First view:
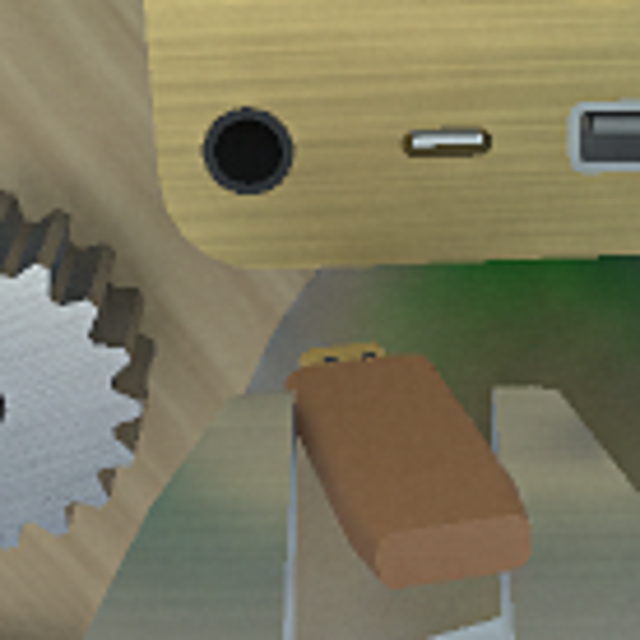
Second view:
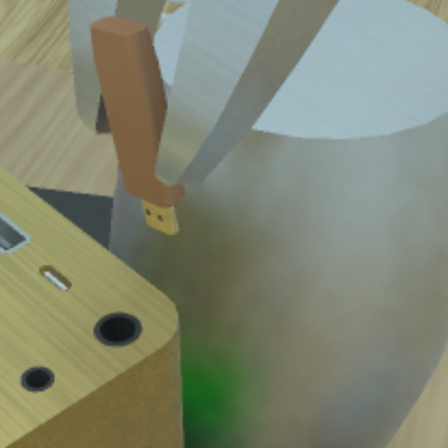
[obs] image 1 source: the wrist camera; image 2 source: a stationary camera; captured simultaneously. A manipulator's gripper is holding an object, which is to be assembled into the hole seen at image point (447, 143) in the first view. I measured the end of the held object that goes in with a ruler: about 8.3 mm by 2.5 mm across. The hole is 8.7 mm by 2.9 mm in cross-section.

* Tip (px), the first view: [341, 356]
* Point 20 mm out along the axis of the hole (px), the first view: [456, 211]
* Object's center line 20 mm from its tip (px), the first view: [394, 447]
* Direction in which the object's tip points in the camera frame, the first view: [-0.25, -0.35, 0.90]
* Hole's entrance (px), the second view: [55, 277]
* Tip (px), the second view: [162, 227]
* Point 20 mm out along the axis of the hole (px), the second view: [42, 193]
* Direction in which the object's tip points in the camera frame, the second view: [0.21, 0.77, 0.60]
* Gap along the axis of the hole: 8.3 mm
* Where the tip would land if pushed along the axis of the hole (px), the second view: [164, 261]
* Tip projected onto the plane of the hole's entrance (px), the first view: [343, 322]
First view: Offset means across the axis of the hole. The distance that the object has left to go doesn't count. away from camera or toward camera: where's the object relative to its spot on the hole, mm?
away from camera, 18.2 mm
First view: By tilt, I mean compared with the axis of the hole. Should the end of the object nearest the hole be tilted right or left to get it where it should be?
right
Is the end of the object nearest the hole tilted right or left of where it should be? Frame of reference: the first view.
left
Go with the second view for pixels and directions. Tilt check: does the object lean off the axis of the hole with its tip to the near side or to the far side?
Near side
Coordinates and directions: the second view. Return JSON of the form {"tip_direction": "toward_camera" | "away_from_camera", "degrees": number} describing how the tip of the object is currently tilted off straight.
{"tip_direction": "toward_camera", "degrees": 12}
